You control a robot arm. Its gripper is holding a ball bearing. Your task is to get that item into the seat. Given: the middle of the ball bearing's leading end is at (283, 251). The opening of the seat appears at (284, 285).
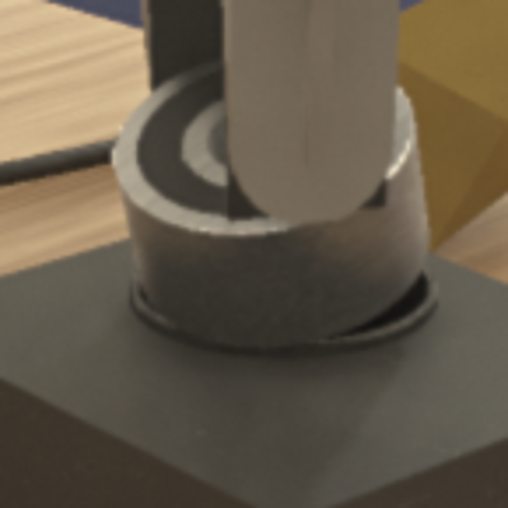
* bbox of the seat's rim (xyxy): [137, 233, 428, 341]
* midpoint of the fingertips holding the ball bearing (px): (264, 162)
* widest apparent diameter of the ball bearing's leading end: 292 px
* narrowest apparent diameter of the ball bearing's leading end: 181 px
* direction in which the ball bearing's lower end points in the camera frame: [0.10, 0.70, 0.70]
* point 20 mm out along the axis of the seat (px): (284, 165)
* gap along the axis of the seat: 7.6 mm
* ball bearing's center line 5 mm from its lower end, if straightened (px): (283, 221)
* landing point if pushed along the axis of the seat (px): (283, 296)
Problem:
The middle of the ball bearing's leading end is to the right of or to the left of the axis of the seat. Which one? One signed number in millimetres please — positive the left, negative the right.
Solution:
0.0
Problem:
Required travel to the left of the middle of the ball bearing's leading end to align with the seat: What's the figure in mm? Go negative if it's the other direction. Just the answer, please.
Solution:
0.0
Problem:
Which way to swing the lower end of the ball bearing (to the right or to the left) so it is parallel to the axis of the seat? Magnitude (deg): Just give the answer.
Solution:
left, 8 degrees
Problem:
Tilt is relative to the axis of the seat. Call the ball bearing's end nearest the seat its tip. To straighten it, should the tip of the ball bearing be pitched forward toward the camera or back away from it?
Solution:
The tip should be pitched forward toward the camera.
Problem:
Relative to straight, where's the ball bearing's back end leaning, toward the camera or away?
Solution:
It's leaning toward the camera.
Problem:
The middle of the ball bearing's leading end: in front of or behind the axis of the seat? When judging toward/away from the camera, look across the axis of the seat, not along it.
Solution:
in front
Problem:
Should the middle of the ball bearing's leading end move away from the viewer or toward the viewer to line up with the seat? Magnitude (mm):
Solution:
away, 4.9 mm
